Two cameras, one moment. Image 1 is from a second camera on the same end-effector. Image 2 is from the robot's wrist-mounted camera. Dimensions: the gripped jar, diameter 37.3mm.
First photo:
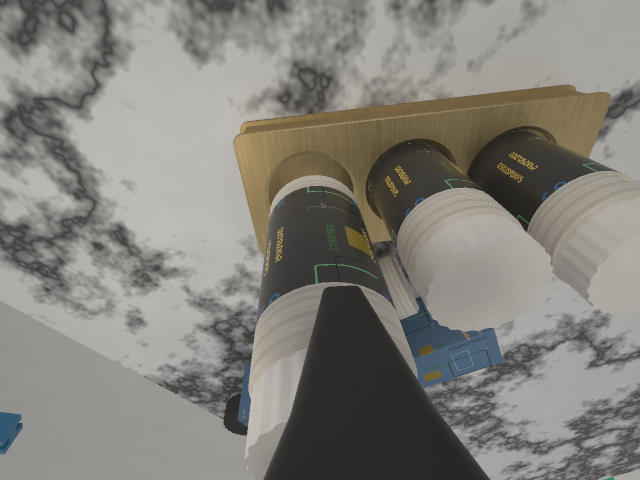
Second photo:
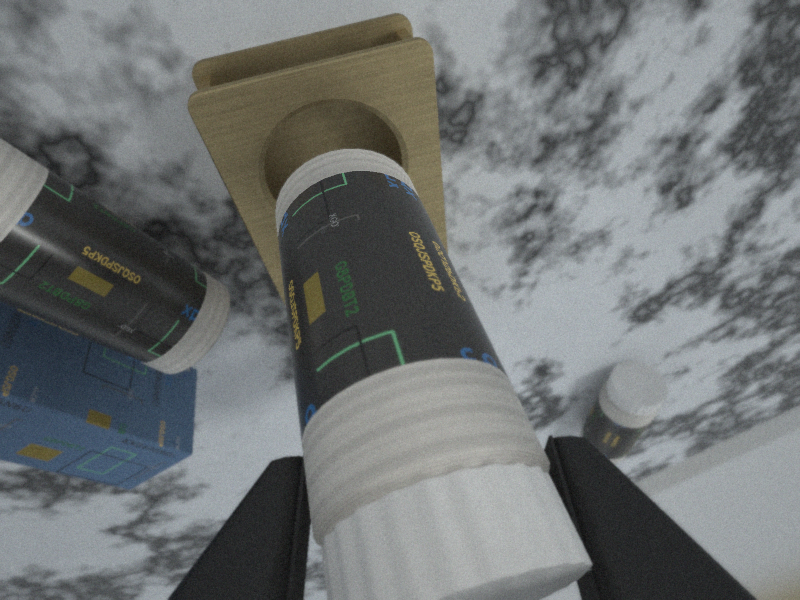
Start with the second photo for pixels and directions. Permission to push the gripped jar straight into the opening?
Yes. It's lined up and straight, so push it straight in.
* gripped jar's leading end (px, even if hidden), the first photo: (314, 214)
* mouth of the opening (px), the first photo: (311, 196)
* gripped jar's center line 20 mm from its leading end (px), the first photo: (317, 241)
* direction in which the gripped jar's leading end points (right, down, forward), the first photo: [-0.07, -0.55, 0.83]
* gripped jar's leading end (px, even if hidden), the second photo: (347, 210)
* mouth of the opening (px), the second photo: (336, 174)
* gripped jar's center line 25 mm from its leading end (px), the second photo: (365, 272)
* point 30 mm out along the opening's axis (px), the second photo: (355, 237)
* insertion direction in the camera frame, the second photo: [-0.25, -0.71, 0.66]
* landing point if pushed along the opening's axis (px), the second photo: (336, 175)
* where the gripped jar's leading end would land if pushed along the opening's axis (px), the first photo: (312, 196)

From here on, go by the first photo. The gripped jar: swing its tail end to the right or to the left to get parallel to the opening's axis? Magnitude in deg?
0 degrees
